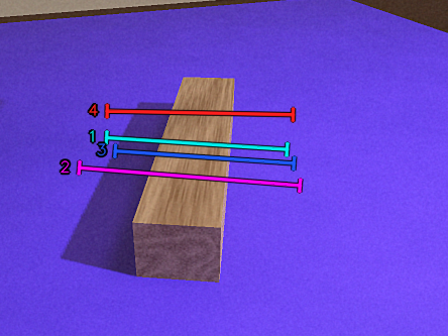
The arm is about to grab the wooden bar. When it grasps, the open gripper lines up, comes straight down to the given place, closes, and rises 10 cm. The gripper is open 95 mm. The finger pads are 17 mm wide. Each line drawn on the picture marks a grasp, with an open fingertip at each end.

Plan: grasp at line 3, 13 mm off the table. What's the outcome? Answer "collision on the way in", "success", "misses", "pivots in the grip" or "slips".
success
